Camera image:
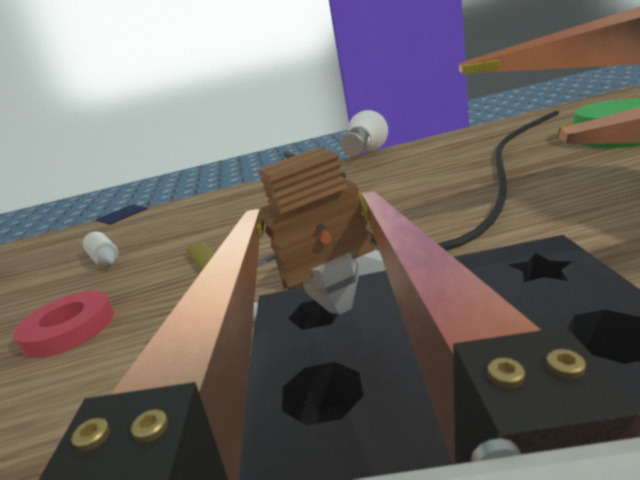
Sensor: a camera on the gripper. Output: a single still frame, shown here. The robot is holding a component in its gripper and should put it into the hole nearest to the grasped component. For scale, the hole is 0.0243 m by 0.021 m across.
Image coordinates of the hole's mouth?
(315,313)
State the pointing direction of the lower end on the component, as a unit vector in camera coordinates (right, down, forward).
[0.28, 0.89, 0.37]
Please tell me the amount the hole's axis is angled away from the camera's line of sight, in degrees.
57.2
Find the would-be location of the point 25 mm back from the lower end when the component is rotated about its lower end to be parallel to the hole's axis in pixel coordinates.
(329,251)
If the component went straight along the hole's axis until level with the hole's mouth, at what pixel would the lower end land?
(344,319)
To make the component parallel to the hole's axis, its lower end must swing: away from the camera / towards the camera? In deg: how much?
2.1° away
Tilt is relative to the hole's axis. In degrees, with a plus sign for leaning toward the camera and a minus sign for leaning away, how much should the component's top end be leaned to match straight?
+2.1°
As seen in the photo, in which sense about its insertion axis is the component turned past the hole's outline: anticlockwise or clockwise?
anticlockwise
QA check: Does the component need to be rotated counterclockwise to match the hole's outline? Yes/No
No
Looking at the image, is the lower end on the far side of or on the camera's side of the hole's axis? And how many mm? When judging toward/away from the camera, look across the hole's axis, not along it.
9.8 mm to the camera's side
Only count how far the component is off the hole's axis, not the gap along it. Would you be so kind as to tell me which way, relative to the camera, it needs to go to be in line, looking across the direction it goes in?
Away from the camera
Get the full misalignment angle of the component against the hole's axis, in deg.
5.1
